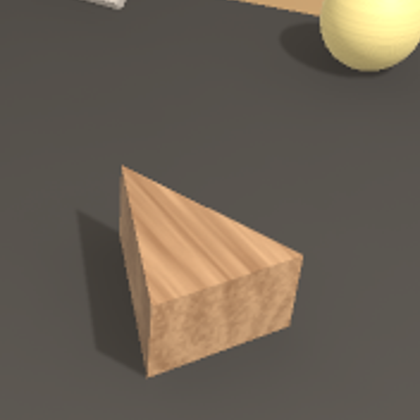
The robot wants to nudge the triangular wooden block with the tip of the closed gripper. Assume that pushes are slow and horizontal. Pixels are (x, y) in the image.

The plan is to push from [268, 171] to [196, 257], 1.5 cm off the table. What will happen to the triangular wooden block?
It slides along with almost no turn.
